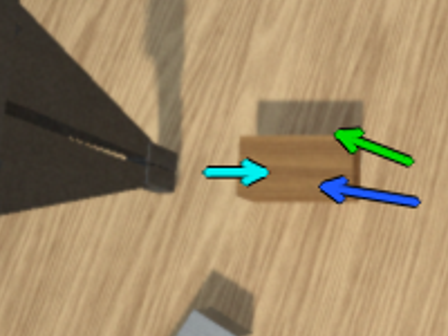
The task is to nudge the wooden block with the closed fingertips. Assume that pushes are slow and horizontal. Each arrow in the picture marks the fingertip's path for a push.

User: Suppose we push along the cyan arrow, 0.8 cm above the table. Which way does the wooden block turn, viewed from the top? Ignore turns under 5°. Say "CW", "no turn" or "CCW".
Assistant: no turn
